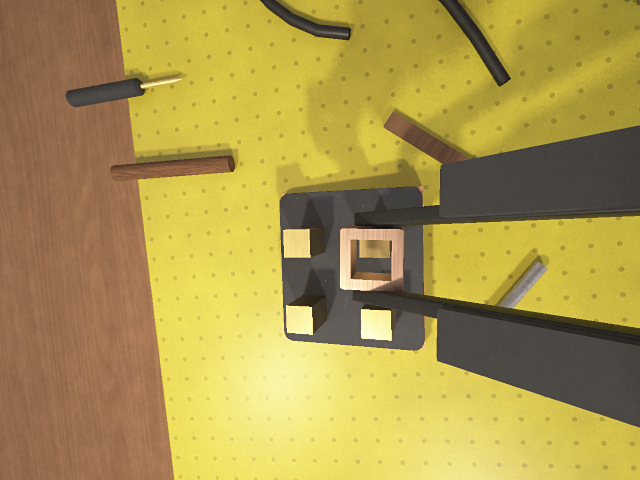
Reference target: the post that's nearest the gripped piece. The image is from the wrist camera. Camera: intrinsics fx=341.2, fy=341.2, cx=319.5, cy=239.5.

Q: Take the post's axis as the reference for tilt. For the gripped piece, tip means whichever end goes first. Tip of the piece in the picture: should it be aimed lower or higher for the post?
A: lower
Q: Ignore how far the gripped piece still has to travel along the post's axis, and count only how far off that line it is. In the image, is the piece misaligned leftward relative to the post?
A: No
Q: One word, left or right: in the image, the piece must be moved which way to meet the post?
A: left
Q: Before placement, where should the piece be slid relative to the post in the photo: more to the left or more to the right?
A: It should be slid more to the left.
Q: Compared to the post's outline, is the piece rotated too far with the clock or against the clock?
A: with
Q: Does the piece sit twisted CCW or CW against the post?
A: It sits twisted 2° CW.
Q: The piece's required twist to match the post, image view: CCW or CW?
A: CCW
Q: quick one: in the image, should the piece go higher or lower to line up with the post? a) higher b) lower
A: a
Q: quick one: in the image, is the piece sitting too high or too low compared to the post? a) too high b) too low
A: b
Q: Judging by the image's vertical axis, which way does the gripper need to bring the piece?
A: Up
